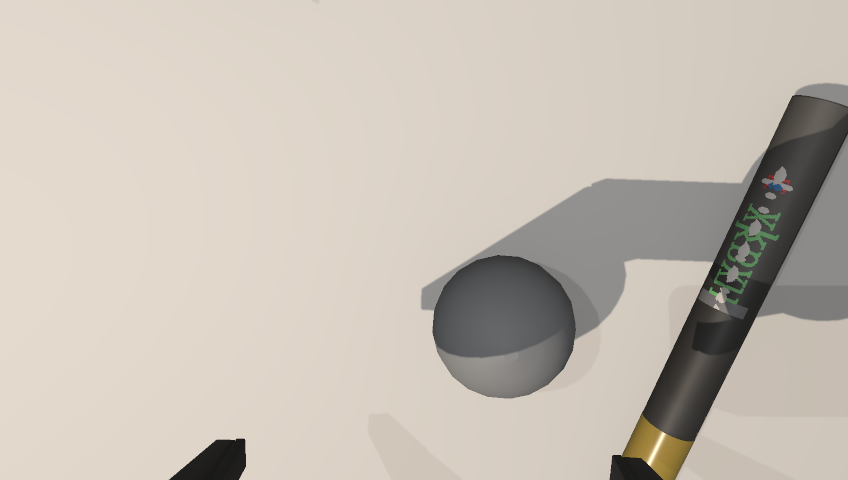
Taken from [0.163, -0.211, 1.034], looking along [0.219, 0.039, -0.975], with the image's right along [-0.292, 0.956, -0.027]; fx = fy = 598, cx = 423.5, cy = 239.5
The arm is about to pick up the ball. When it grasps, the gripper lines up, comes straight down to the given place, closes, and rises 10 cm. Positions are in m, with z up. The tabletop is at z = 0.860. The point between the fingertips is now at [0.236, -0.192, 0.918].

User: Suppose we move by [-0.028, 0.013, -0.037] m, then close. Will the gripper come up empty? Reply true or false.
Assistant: false

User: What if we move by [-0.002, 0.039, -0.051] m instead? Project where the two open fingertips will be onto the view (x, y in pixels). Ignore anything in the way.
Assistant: [426, 386] and [689, 397]
